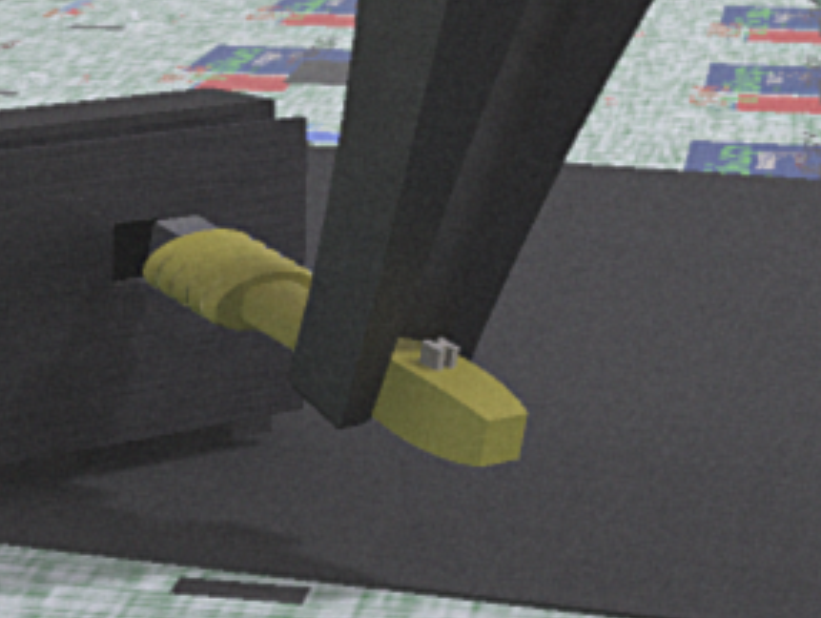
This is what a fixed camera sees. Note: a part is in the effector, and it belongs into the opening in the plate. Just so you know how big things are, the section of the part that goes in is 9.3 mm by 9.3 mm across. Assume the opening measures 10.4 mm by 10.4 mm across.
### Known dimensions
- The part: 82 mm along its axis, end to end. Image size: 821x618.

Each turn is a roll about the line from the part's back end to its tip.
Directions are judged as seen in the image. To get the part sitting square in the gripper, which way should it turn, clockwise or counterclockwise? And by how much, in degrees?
0 degrees
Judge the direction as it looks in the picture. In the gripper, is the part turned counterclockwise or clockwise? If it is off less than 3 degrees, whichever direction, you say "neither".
neither
